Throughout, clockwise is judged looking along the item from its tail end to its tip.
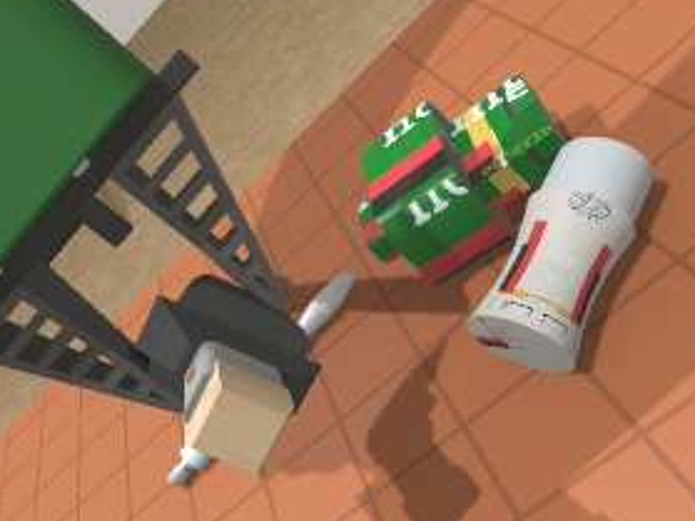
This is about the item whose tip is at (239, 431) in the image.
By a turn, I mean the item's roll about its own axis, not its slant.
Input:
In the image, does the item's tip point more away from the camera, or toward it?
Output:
Toward
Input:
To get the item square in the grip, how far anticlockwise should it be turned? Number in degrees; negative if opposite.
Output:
16
